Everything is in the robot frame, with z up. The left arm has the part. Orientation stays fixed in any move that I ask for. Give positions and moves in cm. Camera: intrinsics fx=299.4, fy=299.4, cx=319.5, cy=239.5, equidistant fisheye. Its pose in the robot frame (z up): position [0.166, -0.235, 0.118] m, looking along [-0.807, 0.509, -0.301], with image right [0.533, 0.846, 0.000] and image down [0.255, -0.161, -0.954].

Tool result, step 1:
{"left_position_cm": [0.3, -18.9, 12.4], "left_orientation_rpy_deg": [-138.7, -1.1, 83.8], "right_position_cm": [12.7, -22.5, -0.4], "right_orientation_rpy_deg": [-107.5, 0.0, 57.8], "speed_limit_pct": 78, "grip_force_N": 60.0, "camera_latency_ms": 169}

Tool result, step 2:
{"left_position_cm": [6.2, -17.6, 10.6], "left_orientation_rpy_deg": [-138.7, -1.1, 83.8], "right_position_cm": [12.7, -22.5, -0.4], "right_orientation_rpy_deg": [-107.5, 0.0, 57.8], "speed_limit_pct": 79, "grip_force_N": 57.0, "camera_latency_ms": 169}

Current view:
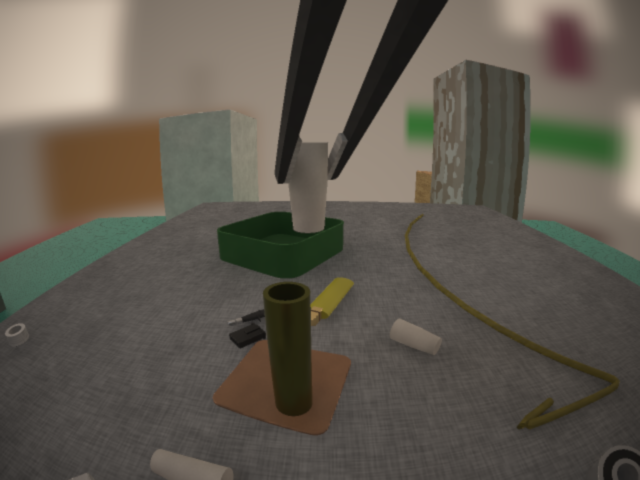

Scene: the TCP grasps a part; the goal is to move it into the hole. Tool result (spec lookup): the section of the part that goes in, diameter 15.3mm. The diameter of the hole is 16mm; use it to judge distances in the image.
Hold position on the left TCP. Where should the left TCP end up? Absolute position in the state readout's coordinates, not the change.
[6.2, -17.6, 10.6]
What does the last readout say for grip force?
57.0 N
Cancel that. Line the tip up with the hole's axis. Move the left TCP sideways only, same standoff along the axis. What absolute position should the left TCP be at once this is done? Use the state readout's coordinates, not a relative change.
[6.1, -18.7, 10.6]
